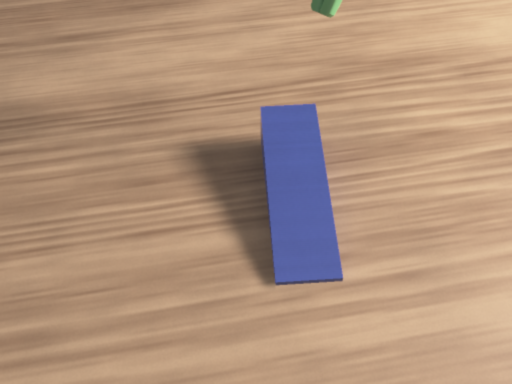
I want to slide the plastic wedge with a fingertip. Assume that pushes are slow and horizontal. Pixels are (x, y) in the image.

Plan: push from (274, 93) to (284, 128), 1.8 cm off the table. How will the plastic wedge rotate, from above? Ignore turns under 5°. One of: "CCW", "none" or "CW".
none
